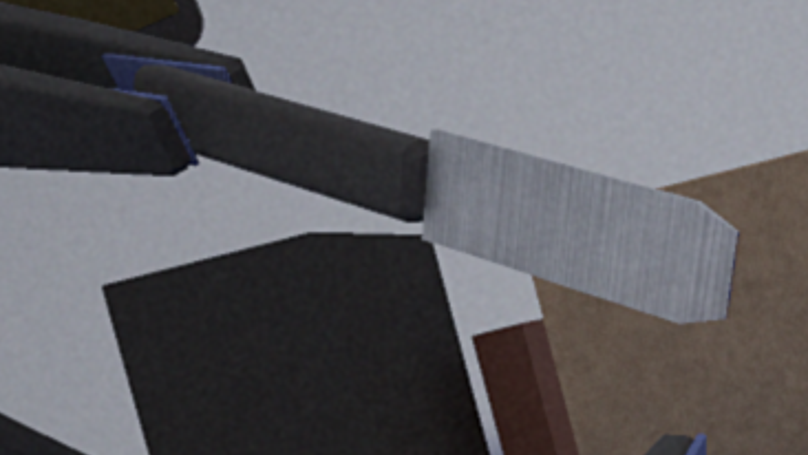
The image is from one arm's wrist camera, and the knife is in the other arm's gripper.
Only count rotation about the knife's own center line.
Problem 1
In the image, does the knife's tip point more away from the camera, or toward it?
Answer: toward
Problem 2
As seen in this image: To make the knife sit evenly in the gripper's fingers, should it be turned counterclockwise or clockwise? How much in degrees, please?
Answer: counterclockwise, 25.1°
